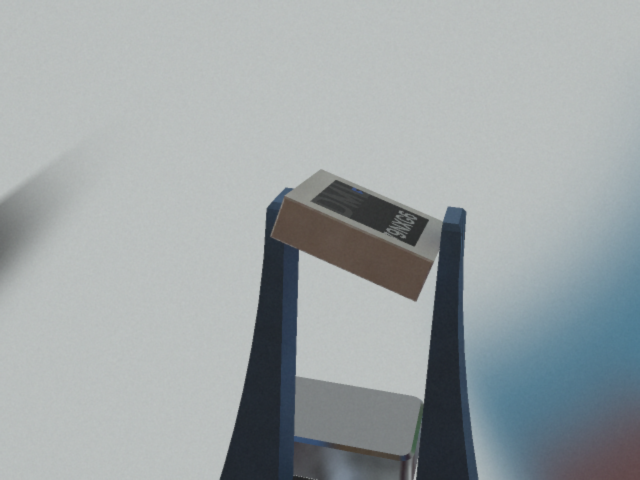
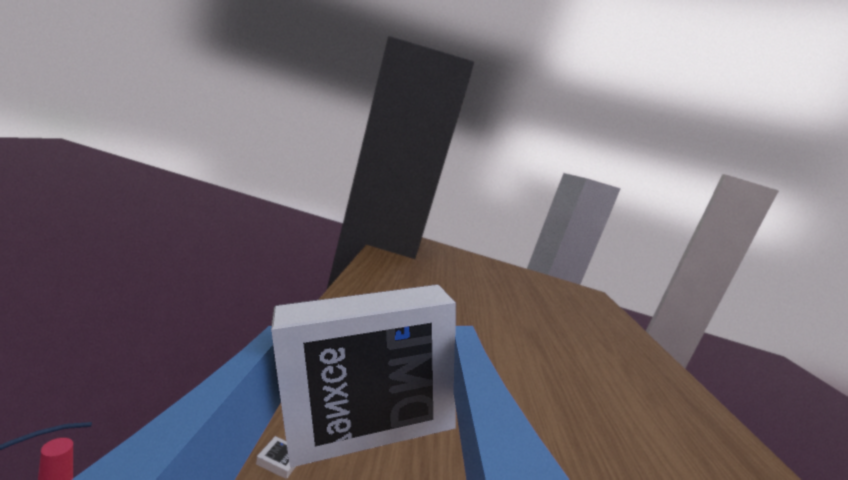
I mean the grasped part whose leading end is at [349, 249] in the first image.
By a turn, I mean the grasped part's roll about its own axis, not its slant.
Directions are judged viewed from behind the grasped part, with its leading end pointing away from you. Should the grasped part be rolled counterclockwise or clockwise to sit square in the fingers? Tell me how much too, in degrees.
clockwise, 17°

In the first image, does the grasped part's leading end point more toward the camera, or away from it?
toward
